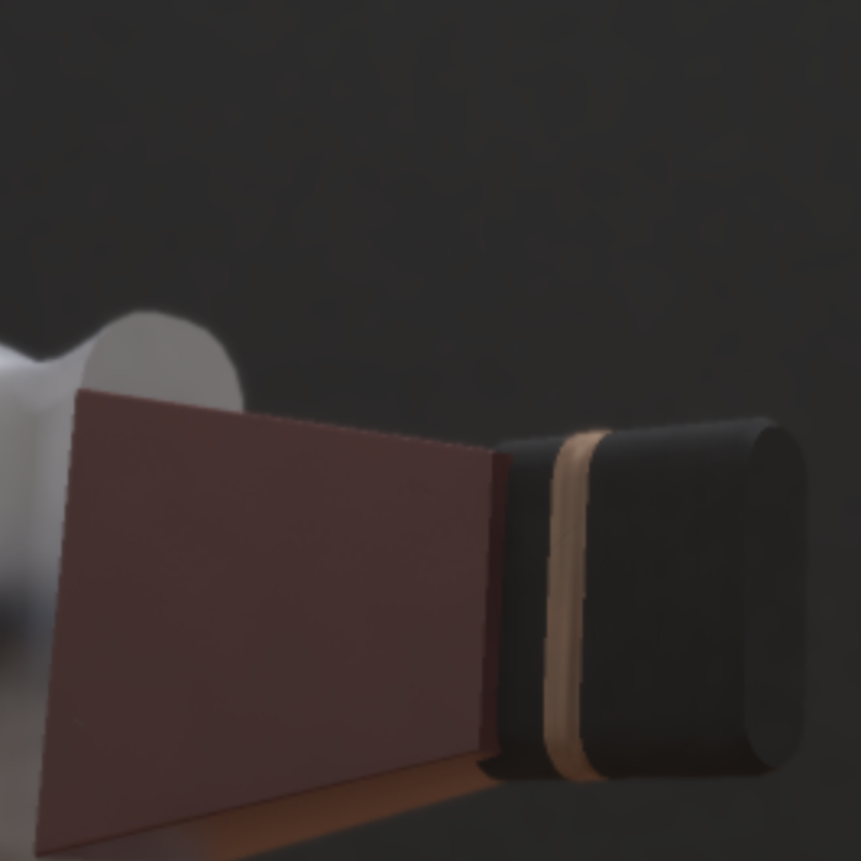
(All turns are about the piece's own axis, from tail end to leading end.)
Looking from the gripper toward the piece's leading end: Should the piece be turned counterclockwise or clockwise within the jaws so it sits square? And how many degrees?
5 degrees clockwise
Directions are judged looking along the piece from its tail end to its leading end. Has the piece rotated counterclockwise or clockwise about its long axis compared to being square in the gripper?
Counterclockwise
